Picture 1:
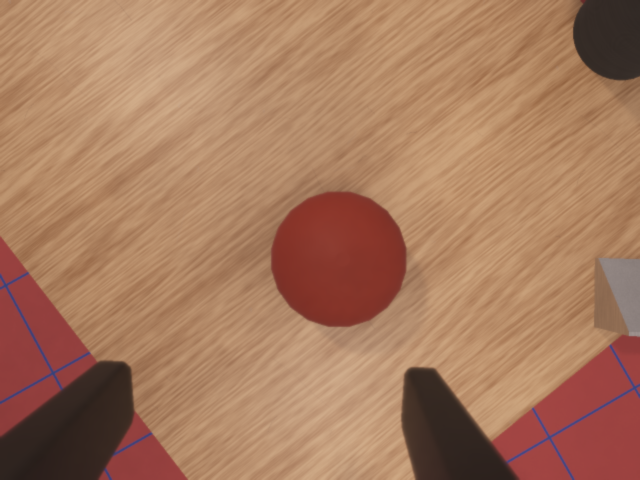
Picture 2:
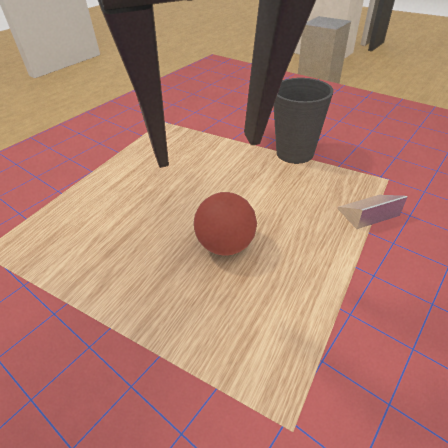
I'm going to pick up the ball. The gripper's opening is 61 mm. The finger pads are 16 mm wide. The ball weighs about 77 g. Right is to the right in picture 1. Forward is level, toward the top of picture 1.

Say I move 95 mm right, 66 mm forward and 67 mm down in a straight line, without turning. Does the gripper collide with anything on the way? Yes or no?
No
